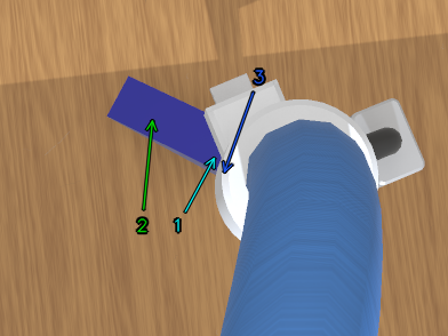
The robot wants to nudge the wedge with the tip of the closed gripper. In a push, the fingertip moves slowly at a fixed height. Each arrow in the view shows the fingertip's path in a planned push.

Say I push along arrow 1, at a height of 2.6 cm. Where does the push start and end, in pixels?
From (185, 211) to (214, 158)

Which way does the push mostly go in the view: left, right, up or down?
up

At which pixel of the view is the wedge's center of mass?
(188, 132)

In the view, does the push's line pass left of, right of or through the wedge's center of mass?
Right of it

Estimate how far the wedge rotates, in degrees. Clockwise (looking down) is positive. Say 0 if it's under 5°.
-16
